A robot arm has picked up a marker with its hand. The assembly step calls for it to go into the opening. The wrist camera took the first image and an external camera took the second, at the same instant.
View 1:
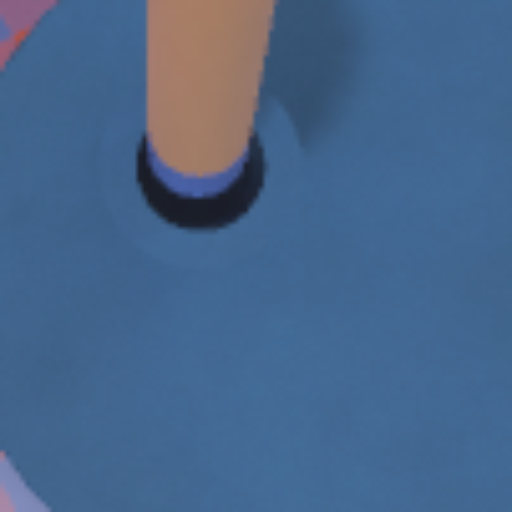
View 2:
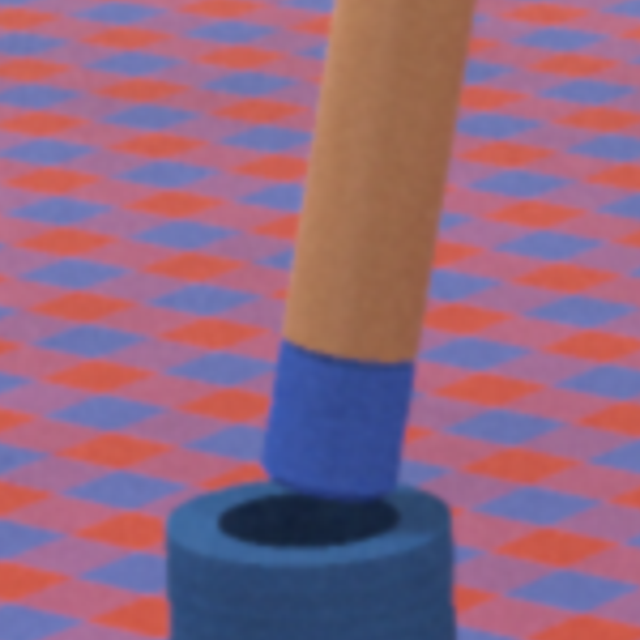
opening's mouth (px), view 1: (200, 166)
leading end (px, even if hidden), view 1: (197, 149)
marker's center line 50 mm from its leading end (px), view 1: (205, 50)
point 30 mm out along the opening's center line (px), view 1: (206, 164)
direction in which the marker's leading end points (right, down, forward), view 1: [-0.04, 0.28, 0.96]
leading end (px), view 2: (327, 485)
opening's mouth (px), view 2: (308, 519)
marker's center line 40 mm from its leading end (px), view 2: (394, 73)
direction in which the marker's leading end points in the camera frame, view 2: [-0.15, 0.97, 0.20]
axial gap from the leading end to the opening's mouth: 3 mm
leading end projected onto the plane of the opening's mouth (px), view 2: (328, 514)
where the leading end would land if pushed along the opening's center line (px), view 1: (196, 150)

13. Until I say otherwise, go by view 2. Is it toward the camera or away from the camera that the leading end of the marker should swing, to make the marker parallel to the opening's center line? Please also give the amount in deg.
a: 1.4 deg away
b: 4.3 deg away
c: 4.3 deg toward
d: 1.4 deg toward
b

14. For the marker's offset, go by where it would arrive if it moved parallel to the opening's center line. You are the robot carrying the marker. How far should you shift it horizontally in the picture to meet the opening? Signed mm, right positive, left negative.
-2 mm

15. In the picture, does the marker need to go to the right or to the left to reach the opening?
It needs to go to the left.

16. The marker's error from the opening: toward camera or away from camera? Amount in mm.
Away from camera, 1 mm.

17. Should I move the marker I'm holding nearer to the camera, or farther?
I should move it nearer.

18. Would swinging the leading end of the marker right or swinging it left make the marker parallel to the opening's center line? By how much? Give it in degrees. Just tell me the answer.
right, 11.0 deg

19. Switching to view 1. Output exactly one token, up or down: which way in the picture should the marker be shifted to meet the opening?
down

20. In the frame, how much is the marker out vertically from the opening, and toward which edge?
2 mm, toward the top edge
